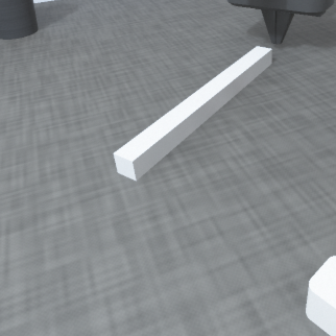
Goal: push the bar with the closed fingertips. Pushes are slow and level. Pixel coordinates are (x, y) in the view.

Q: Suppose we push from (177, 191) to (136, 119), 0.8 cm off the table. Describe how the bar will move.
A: It slides, and turns clockwise by about 25° (seen from above).
